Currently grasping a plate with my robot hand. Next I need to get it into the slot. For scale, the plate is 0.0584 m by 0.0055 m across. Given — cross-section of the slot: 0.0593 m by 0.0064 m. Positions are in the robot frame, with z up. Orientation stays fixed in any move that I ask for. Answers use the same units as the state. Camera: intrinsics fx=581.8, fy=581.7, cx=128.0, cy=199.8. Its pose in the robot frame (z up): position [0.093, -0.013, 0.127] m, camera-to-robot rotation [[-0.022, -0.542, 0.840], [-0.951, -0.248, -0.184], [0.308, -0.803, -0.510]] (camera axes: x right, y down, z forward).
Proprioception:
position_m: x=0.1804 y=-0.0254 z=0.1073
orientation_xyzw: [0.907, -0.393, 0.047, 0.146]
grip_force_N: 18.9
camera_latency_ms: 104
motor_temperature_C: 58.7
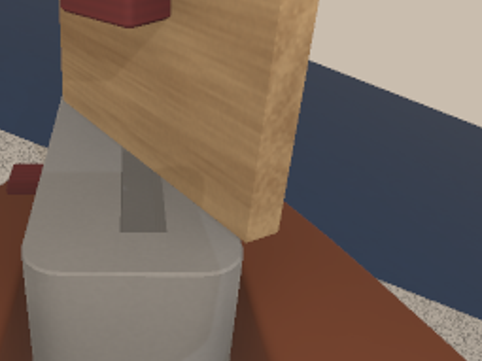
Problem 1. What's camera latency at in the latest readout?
104 ms

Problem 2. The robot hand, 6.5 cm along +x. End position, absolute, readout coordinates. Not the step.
x=0.2454 y=-0.0254 z=0.1073

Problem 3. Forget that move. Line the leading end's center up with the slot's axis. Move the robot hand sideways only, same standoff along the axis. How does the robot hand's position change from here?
x=0.0072 y=0.0010 z=-0.0005
